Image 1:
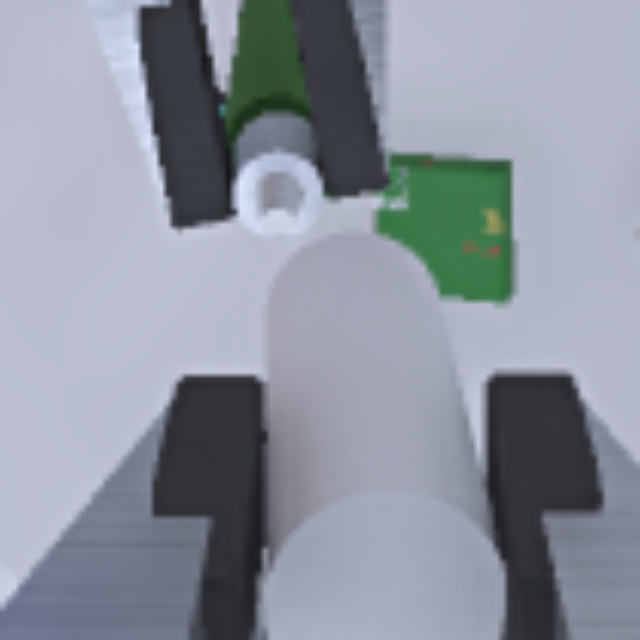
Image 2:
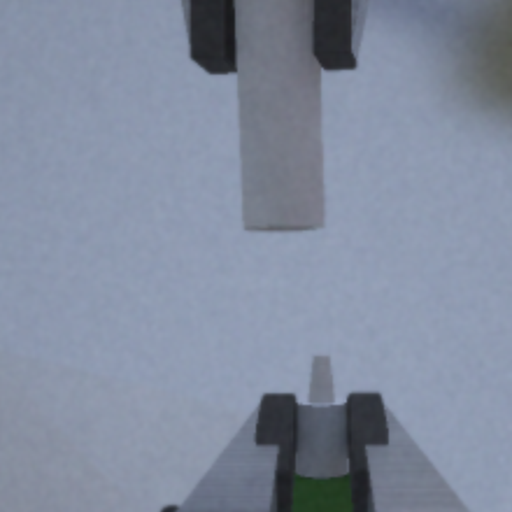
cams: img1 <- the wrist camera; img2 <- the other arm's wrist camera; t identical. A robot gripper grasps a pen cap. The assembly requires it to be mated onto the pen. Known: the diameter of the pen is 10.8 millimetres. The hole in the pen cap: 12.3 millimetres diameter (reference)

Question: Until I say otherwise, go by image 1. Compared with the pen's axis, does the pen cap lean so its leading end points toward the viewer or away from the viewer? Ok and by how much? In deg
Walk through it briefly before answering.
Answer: Leading end at (353, 314)
50 mm back along its center line: (383, 577)
If it were straight, that would be at (368, 588)
The difference has a component of 10.0 px toward the viewer
At about 13.43 px/mm, that's 10.0 / 13.43 = 0.7 mm
Its back end leans asin(0.7 / 50) = 1° that way, so its leading end points away from the viewer
Answer: Away, 1°
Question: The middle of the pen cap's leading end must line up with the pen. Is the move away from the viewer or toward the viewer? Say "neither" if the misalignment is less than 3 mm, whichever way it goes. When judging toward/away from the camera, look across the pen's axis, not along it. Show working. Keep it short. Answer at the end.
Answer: Image 1: leading end at (353, 314), pen at (277, 223)
Image 2: leading end at (284, 229), pen at (321, 355)
Let g be the gap along the axis, d the offset away from image 1's camera, and s the offset to the right in image 1
s ≈ 7.4 mm
In image 1 it looks 7.9 mm out along the axis: 0.32 g + 0.95 d - 0.05 s = 7.9
In image 2 it looks 24.6 mm out along the axis: 1.0 g + 0.09 d + 0.02 s = 24.6
Solving: g = 24.4 mm, d = 0.5 mm
Answer: neither
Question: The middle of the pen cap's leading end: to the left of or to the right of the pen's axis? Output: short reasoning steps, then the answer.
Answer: Leading end at (353, 314), pen at (277, 223)
Gap along the axis ≈ 24.5 mm
Pushed straight on, it lands at (348, 227)
Its miss has a component of 71.2 px to the right
Scale that way ≈ 9.68 px/mm
Offset = 71.2 / 9.68 = 7.4 mm
Answer: Right
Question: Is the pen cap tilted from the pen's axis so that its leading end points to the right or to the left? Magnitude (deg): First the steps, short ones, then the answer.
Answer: Leading end at (353, 314)
50 mm back along its center line: (383, 577)
If it were straight, that would be at (368, 588)
The difference has a component of 15.3 px to the right
At about 14.93 px/mm, that's 15.3 / 14.93 = 1.0 mm
Its back end leans asin(1.0 / 50) = 1° that way, so its leading end points to the left
Answer: Left, 1°
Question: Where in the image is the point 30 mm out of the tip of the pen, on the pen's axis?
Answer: (271, 332)
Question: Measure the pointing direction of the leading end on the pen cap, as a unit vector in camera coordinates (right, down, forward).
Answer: [-0.05, -0.30, 0.95]
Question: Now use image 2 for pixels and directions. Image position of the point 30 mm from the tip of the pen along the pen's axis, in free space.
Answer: (320, 199)
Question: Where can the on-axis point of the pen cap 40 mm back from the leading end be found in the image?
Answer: (277, 16)
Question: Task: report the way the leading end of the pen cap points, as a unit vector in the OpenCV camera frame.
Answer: [0.03, 1.00, 0.09]
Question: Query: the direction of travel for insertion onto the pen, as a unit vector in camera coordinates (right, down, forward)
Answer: [0.01, 1.00, 0.08]
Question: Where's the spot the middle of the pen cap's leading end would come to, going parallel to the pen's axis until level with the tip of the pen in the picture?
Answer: (285, 354)
